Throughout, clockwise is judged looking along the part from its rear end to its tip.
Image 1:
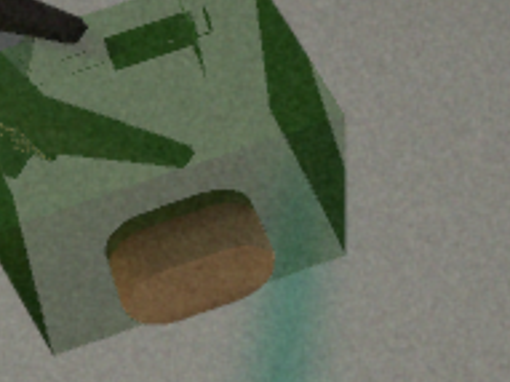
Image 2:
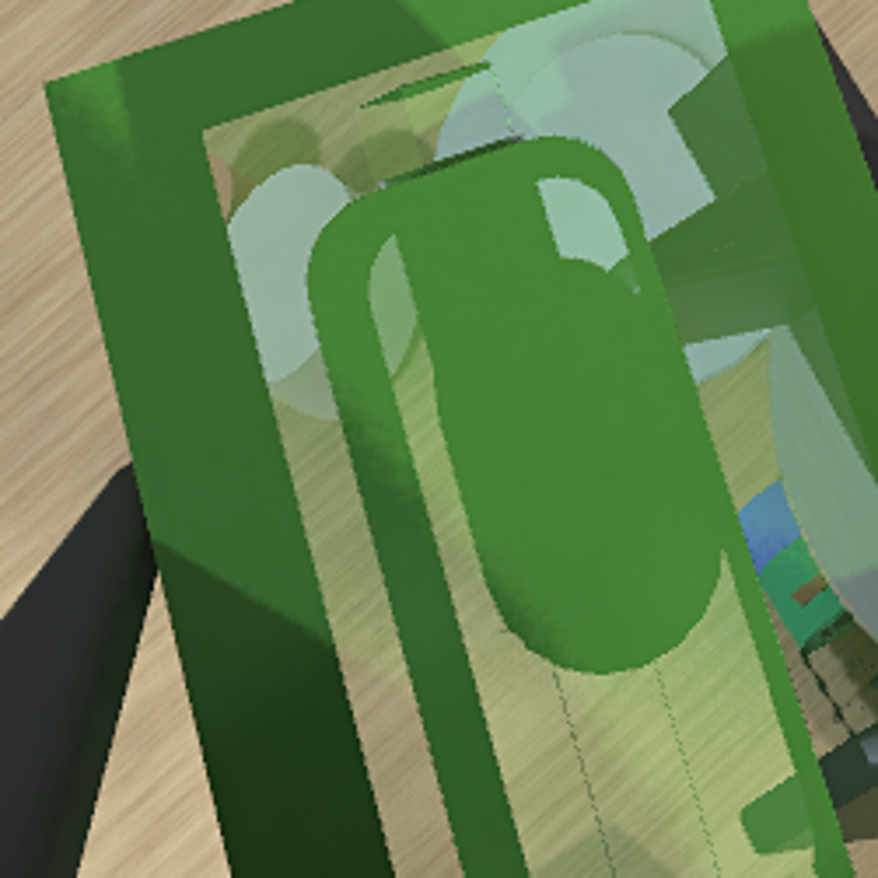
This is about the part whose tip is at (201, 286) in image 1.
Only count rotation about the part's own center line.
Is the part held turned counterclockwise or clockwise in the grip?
counterclockwise

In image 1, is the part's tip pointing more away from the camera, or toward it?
toward
